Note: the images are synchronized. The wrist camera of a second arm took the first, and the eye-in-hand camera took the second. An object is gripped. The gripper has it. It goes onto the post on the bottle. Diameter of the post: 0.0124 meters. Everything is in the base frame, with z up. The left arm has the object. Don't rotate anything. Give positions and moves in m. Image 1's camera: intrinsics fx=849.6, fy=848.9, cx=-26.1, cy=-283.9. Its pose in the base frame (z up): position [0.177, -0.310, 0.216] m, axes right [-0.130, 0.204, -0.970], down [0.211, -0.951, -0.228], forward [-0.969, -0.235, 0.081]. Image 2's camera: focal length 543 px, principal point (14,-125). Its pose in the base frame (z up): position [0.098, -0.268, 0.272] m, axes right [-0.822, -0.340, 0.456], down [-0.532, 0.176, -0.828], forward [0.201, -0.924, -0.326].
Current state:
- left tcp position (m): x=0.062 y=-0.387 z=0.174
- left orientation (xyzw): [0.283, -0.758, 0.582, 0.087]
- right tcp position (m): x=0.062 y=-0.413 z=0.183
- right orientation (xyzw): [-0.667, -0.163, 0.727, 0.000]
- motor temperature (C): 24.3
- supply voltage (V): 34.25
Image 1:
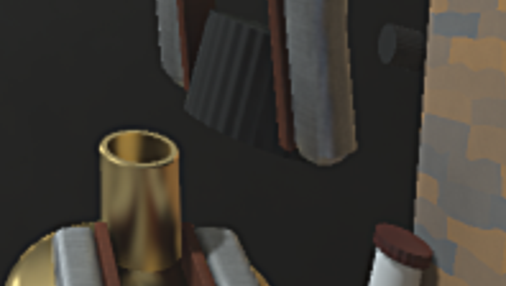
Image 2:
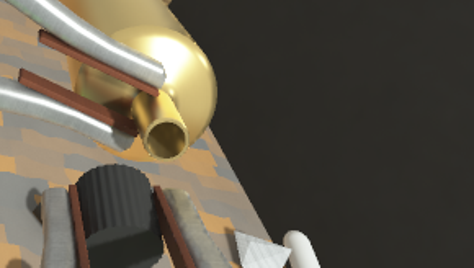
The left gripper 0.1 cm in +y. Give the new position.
x=0.062 y=-0.386 z=0.174
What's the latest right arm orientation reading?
[-0.667, -0.163, 0.727, 0.000]
